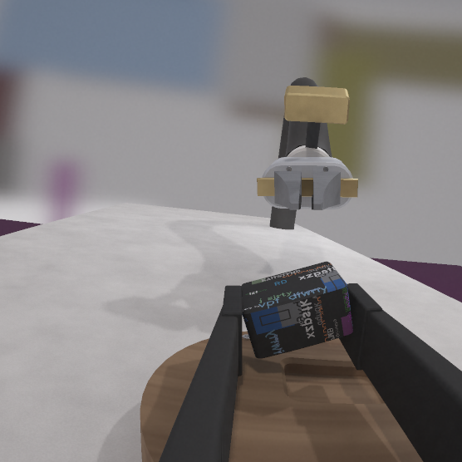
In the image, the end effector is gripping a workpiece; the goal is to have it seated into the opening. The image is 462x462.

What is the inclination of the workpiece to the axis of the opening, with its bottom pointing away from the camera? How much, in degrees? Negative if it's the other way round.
+15

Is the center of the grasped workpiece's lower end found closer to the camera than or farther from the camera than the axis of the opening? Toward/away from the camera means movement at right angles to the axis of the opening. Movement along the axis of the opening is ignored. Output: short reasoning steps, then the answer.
Bottom at [300, 330], opening at [338, 379]
Gap along the axis ≈ 16.9 mm
Pushed straight in, it lands at [293, 366]
Its miss has a component of 4.3 px farther from the camera
Scale that way ≈ 1.15 px/mm
Offset = 4.3 / 1.15 = 3.7 mm
=> farther

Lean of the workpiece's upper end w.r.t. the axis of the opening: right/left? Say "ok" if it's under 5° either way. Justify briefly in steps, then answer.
Bottom at [300, 330]
20 mm back along its center line: [290, 288]
If it were straight, that would be at [308, 284]
The difference has a component of 15.9 px left
At about 2.56 px/mm, that's 15.9 / 2.56 = 6.2 mm
Its upper end leans asin(6.2 / 20) = 18° that way, so its bottom points right
=> left

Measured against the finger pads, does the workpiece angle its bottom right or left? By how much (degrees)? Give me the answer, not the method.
15° right
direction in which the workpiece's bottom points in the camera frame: [0.26, 0.93, 0.25]
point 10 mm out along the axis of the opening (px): [344, 358]
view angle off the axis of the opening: 61°
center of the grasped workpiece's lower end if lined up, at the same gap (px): [348, 343]
